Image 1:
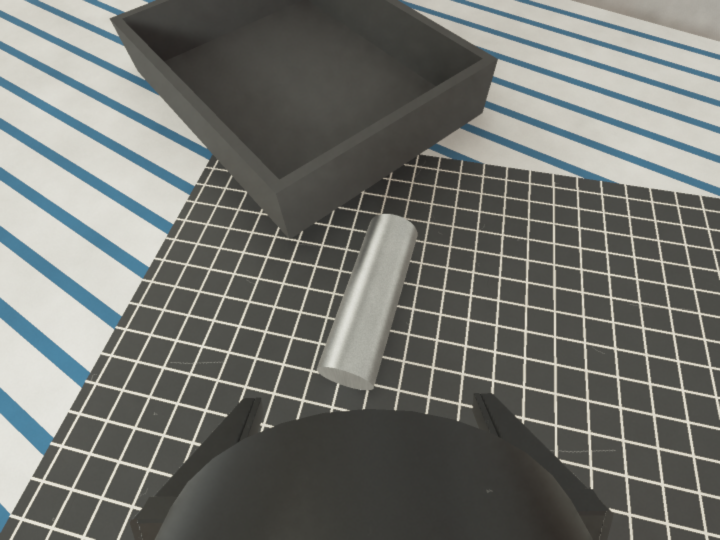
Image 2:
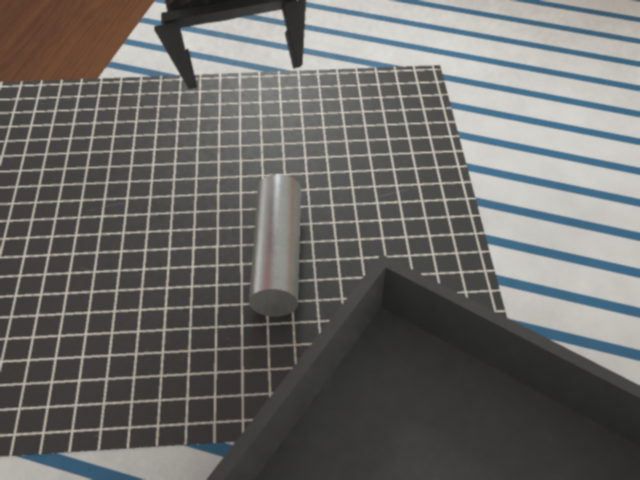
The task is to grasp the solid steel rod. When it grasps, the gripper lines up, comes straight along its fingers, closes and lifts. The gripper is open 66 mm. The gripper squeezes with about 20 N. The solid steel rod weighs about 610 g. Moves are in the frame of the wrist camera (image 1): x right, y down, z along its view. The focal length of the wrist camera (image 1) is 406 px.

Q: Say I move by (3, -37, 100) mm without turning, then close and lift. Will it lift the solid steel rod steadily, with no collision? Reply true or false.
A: false

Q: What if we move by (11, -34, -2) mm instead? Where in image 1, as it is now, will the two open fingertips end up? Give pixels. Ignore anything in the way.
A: (296, 299) and (509, 294)

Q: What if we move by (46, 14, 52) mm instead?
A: (395, 396) and (544, 393)

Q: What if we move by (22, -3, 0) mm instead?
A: (333, 397) and (543, 393)

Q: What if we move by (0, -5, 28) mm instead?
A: (280, 367) and (452, 364)
